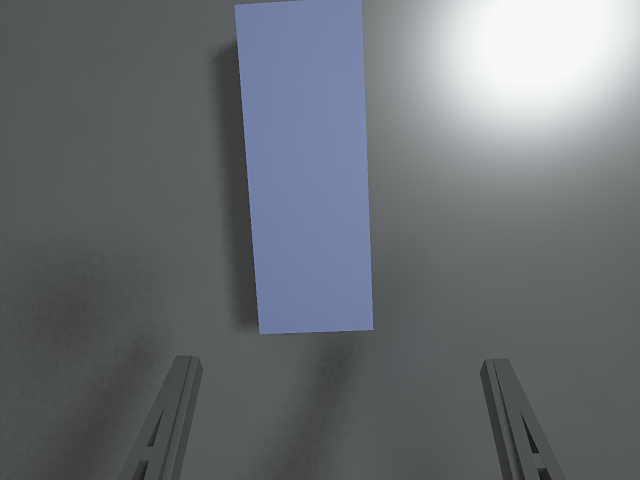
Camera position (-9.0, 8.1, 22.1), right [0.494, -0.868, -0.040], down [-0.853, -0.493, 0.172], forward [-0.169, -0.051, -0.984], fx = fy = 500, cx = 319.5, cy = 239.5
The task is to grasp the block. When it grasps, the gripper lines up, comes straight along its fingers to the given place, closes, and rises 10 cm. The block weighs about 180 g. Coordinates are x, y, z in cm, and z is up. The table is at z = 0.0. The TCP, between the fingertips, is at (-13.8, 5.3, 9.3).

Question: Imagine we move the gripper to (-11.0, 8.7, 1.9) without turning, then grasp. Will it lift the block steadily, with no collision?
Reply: Yes

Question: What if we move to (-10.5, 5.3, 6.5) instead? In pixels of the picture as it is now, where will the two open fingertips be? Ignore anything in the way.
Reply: (272, 241) and (515, 241)
